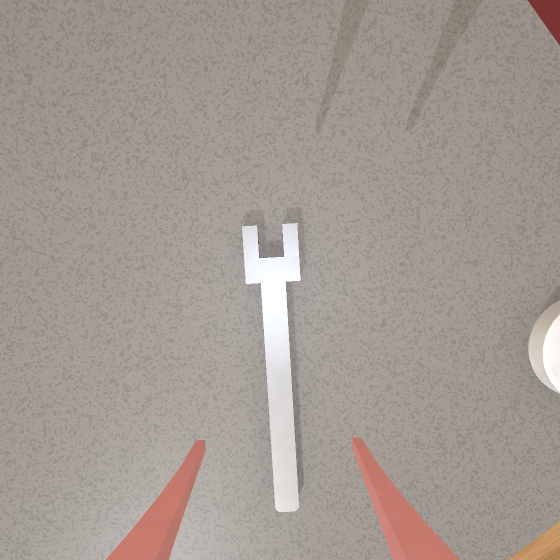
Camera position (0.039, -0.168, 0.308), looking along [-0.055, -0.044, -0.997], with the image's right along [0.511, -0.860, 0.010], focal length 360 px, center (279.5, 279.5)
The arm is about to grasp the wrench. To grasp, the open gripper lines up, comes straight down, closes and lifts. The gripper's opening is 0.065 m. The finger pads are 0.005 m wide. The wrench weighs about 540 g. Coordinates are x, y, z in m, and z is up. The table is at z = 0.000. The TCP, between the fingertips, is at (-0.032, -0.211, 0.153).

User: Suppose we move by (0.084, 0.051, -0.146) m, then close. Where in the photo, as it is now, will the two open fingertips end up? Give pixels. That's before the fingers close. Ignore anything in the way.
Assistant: (236, 237) and (314, 236)

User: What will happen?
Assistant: It swings in the fingers, since they grip too far from its center of mass.
